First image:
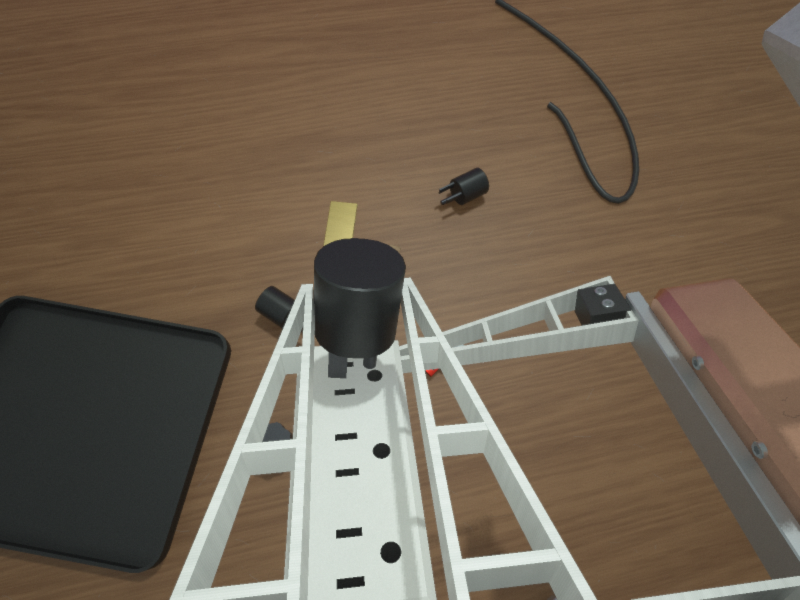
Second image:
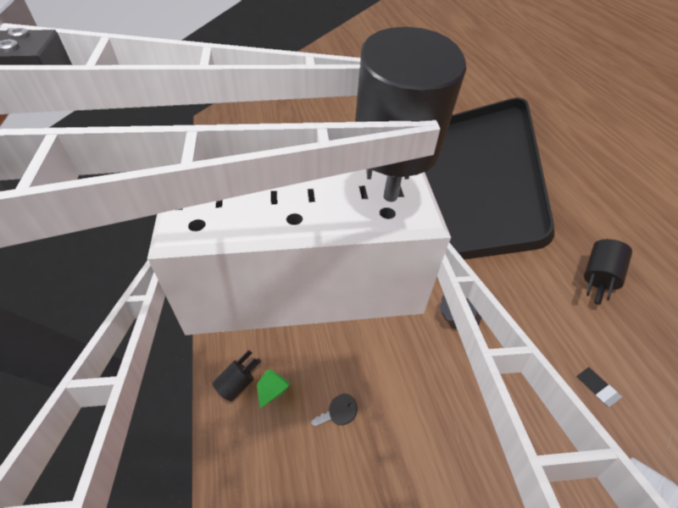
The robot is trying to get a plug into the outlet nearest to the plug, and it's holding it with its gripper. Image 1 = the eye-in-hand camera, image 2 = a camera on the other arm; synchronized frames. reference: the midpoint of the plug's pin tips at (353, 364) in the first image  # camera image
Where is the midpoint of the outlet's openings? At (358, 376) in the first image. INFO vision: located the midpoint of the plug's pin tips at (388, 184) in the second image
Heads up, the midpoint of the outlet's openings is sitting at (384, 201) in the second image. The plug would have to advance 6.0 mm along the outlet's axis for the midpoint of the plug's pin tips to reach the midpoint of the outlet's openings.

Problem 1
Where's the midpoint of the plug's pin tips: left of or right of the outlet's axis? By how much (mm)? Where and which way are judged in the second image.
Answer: Right, 0.5 mm
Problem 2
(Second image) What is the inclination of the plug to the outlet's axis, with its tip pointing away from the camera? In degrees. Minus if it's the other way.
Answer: 6.0
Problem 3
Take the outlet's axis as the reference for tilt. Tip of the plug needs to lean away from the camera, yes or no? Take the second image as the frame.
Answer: No
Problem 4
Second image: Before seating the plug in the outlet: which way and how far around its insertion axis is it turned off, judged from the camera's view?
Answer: clockwise 4.8°
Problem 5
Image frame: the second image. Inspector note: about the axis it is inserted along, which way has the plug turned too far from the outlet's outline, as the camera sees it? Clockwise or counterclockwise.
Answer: clockwise
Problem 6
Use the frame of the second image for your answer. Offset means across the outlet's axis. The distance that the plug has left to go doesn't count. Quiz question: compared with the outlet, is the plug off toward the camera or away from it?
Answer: Away from it
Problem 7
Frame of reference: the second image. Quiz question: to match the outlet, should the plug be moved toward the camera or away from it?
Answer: Toward it
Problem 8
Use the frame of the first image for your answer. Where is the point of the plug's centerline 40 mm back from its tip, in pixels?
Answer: (359, 276)
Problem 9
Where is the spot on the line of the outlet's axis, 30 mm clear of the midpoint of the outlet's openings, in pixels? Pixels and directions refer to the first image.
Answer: (353, 316)
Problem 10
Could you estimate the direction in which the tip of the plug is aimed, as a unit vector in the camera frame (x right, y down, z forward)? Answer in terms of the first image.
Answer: [-0.11, 0.75, 0.65]
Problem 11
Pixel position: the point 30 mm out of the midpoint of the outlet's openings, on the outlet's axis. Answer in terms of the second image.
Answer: (396, 123)
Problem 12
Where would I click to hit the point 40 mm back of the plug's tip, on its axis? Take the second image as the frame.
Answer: (409, 74)
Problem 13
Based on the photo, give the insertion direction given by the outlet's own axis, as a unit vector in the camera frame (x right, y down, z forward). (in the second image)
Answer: [-0.03, 0.65, 0.76]
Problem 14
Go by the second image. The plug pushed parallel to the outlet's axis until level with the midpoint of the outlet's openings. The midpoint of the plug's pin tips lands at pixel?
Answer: (386, 197)
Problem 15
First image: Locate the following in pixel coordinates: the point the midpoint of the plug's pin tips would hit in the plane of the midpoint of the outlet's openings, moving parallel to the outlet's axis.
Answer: (353, 375)
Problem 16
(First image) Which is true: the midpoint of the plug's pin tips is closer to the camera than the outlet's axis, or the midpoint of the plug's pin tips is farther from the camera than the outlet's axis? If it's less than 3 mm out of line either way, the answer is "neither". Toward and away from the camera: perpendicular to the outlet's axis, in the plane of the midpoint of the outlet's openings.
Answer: neither
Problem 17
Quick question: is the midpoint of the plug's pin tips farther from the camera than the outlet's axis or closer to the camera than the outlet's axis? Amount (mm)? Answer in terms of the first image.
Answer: Farther, 1.1 mm
